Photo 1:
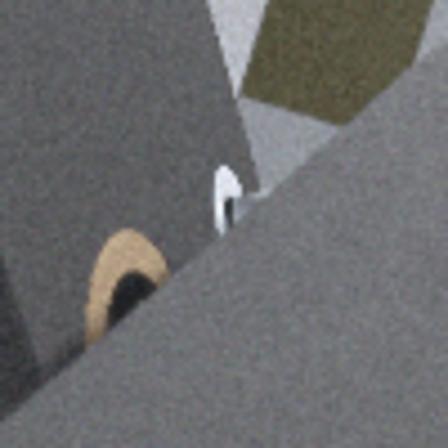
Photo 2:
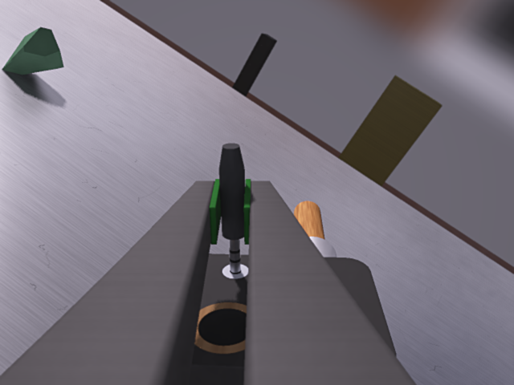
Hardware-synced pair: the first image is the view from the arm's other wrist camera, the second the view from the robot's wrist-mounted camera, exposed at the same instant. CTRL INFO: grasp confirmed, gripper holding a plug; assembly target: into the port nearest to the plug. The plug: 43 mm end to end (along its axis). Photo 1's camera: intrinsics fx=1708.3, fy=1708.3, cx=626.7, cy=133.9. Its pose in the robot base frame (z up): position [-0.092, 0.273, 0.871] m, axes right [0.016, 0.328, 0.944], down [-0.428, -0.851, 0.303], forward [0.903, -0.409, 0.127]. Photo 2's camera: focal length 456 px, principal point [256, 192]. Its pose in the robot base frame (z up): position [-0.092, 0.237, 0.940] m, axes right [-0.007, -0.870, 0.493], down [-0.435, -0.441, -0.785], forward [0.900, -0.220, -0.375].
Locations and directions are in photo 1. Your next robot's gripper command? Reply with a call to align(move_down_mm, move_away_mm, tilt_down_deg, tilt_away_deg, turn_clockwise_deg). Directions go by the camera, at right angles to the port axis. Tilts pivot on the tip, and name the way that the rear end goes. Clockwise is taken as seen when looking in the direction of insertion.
align(0.0, 0.1, 0, 2, 0)
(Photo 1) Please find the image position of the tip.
[233, 217]
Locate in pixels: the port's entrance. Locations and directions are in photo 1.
[231, 217]
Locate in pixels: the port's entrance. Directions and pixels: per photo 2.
[235, 271]
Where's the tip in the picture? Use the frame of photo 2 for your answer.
[235, 270]
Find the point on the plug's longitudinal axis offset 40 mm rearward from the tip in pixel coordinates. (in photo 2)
[231, 155]
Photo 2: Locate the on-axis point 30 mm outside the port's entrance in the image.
[233, 186]
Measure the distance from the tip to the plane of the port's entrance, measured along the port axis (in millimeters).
0.2 mm
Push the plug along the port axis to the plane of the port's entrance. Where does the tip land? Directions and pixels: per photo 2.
[235, 271]
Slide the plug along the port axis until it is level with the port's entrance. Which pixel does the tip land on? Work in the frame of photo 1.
[231, 217]
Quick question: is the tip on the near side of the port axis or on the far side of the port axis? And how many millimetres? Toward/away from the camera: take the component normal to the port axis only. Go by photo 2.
Near side, 0.1 mm
